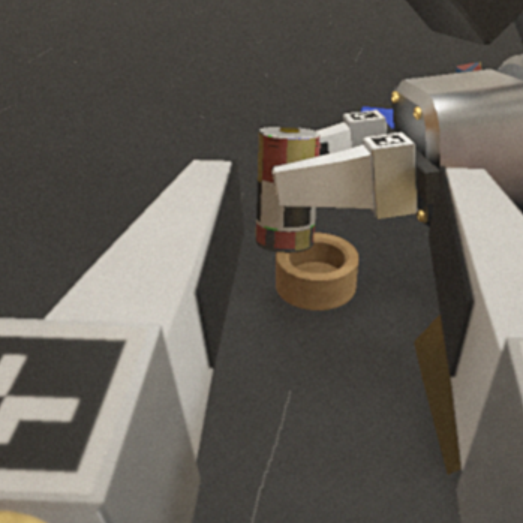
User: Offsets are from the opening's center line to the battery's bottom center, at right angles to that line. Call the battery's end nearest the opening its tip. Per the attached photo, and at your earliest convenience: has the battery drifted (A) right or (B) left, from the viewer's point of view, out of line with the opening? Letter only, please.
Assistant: B
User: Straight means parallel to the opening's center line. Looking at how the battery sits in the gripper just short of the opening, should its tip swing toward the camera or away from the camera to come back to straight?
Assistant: Its tip should swing 13° away from the camera.
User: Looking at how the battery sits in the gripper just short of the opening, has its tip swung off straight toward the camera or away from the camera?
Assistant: Its tip has swung 13° toward the camera.
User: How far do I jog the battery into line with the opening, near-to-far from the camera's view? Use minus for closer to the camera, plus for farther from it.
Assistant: +3.5 mm
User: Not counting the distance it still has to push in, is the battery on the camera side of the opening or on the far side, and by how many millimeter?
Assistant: On the camera side, 3.5 mm.
